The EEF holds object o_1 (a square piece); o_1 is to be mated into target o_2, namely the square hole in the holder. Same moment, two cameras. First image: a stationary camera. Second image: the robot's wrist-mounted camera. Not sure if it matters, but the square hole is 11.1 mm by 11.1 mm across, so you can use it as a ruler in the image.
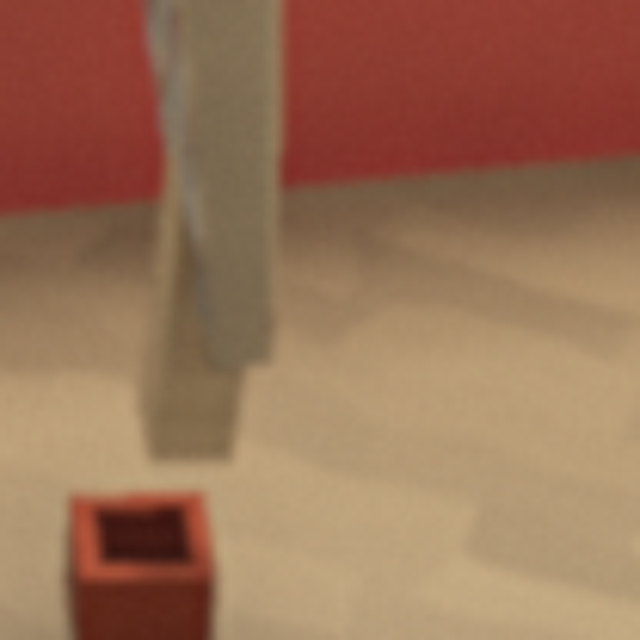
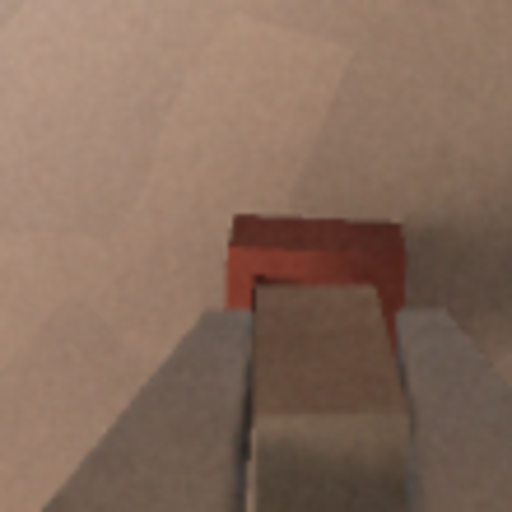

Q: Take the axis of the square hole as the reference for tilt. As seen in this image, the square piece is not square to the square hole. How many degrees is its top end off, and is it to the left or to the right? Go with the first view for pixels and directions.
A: 3 degrees, to the right
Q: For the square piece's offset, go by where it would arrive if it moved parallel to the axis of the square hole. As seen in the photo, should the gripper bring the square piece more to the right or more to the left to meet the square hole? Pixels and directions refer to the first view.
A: It should bring it more to the left.
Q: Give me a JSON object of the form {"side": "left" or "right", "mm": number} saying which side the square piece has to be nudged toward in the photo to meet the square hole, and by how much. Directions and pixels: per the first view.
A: {"side": "left", "mm": 3.7}
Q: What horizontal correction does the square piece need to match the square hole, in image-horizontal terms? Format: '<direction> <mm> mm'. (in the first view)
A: left 3.7 mm
